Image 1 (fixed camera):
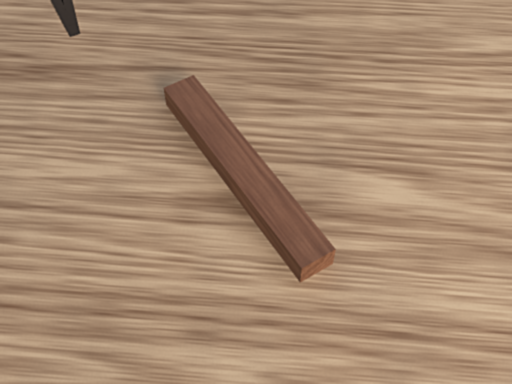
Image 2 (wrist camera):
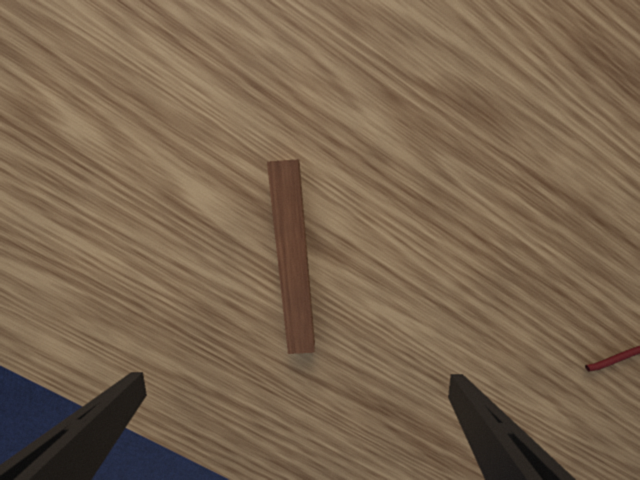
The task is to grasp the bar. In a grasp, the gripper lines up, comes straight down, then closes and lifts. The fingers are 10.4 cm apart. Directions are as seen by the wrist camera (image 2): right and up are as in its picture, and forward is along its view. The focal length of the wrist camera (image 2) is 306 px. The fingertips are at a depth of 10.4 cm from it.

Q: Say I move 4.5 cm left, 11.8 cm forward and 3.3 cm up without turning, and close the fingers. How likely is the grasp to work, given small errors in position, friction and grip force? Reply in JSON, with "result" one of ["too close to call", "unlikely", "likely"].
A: {"result": "likely"}

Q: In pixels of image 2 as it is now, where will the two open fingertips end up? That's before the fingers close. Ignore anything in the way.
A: (175, 262) and (317, 262)

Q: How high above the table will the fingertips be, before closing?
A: 0.6 cm
